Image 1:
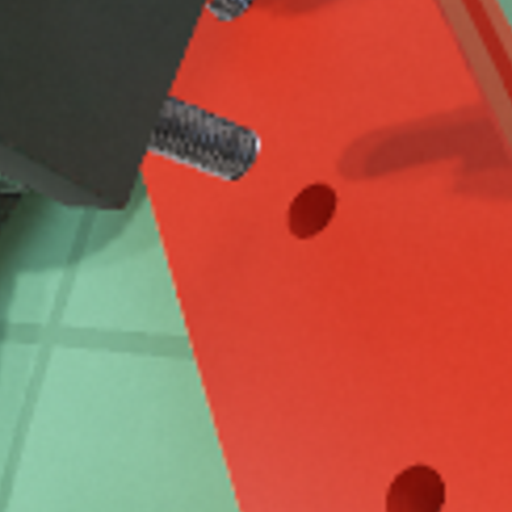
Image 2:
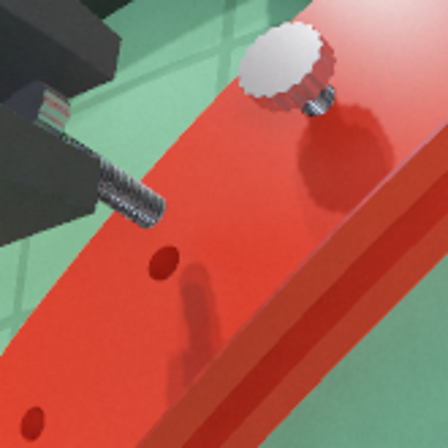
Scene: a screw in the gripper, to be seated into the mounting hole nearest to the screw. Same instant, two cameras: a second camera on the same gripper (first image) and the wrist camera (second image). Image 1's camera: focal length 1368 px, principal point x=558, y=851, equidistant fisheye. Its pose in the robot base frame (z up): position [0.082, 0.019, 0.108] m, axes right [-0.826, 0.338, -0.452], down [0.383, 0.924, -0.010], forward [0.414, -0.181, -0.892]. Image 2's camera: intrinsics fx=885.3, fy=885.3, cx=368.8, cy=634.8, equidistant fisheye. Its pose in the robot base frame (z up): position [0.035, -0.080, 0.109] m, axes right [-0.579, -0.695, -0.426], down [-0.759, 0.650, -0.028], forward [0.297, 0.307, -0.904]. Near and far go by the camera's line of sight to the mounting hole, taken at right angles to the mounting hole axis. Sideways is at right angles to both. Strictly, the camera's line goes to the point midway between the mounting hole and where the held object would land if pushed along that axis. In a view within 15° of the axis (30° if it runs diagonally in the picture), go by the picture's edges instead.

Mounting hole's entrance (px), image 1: x=311, y=210
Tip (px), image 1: x=240, y=155
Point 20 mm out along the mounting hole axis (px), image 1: x=156, y=116
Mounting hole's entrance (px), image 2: x=163, y=263
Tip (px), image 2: x=153, y=213
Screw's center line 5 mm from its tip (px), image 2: x=127, y=196
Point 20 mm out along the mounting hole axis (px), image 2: x=63, y=206
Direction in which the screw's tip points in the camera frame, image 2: [0.51, 0.13, 0.85]
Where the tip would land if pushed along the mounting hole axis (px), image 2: x=181, y=231
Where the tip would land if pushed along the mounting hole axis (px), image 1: x=284, y=182
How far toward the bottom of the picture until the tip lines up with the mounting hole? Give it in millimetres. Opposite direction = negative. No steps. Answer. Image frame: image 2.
5.0
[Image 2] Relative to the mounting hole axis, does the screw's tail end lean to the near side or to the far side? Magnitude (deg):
8.1 degrees to the far side
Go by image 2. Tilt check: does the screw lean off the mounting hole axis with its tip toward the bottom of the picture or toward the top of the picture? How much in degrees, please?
1.1 degrees down
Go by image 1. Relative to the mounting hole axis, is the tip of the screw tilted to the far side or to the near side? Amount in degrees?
3.3 degrees to the near side
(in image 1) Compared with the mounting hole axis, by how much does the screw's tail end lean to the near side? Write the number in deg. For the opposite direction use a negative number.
-3.3
